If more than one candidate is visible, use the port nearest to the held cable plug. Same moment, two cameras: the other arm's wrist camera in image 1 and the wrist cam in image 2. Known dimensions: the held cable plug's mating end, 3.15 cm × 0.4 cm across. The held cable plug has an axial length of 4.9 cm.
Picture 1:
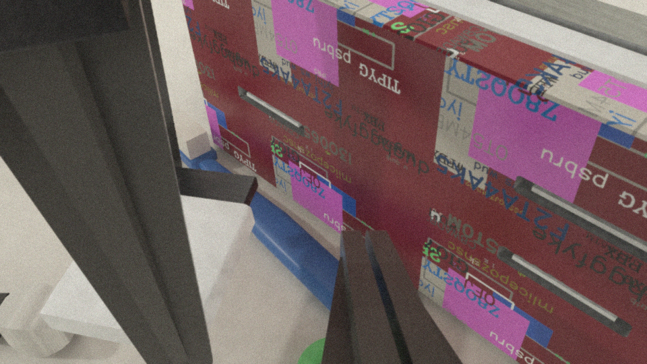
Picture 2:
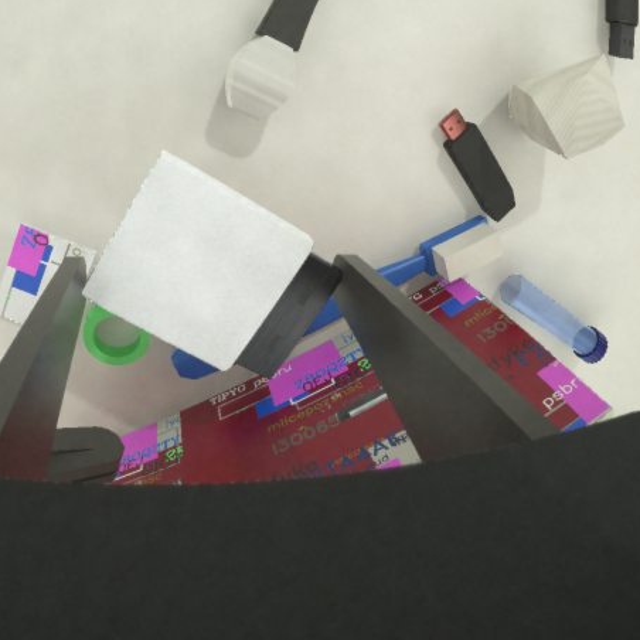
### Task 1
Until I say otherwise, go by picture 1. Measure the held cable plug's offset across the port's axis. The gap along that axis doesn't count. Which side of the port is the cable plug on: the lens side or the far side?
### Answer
the lens side
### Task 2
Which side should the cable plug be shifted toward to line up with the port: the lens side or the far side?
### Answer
the far side
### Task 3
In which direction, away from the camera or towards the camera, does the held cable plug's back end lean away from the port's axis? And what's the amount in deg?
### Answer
towards, 21°
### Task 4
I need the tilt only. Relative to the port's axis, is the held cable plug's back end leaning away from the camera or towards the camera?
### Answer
towards
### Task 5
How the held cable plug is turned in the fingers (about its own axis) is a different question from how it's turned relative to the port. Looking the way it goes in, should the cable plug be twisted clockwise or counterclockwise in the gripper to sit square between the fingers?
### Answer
It should be twisted counterclockwise in the gripper.
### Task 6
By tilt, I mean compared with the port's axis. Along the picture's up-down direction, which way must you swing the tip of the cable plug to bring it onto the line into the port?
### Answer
Downward
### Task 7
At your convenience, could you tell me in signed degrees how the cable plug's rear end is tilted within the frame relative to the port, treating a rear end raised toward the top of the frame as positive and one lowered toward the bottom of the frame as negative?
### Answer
-23°
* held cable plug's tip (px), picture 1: (203, 174)
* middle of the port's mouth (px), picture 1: (269, 110)
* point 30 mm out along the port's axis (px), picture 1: (192, 155)
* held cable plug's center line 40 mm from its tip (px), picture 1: (136, 298)
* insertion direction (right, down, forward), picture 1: [0.71, -0.50, 0.50]
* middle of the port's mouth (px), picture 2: (389, 390)
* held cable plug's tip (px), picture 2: (305, 326)
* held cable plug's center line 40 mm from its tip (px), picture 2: (158, 244)
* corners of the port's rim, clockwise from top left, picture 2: (334, 412), (436, 357), (443, 366), (339, 423)
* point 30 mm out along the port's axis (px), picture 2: (355, 308)
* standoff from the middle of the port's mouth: 34.4 mm
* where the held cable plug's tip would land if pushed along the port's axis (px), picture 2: (351, 420)
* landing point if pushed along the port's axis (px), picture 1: (296, 117)
